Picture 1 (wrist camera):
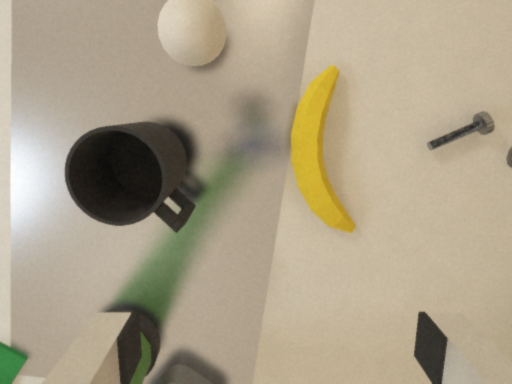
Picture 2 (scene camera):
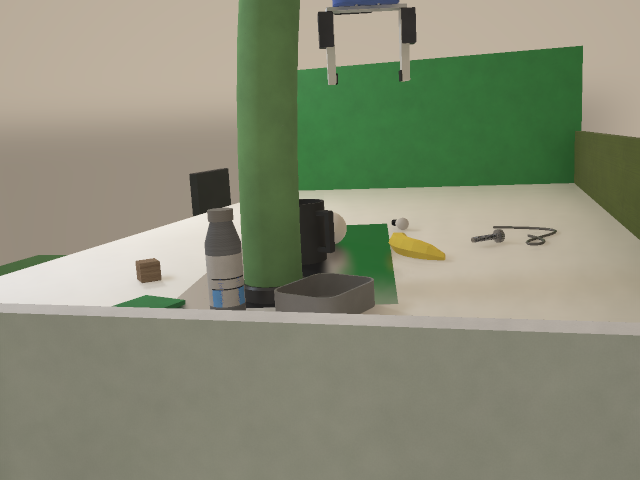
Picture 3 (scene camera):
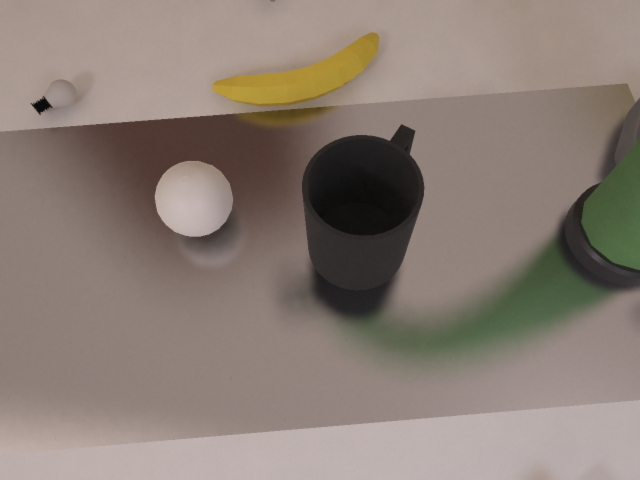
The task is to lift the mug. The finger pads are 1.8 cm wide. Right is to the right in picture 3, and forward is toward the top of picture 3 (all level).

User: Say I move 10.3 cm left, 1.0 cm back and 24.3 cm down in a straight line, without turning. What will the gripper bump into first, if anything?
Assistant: Nothing
